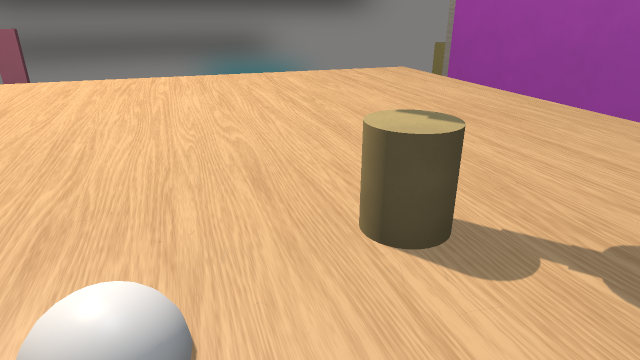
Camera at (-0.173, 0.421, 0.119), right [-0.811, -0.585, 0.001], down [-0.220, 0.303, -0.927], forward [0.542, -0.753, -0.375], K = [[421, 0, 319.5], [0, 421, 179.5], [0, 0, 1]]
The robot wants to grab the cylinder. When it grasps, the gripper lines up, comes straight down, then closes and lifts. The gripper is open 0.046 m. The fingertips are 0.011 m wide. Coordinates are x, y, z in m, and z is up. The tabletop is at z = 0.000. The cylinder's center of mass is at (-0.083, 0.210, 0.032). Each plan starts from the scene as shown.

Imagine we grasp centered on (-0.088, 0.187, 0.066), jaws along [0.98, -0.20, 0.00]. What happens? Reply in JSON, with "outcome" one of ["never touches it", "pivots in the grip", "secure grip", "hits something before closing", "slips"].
{"outcome": "never touches it"}

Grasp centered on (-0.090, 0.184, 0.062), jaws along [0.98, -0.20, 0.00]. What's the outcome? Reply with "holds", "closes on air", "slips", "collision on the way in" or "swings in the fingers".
slips

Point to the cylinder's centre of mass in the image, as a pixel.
(408, 175)
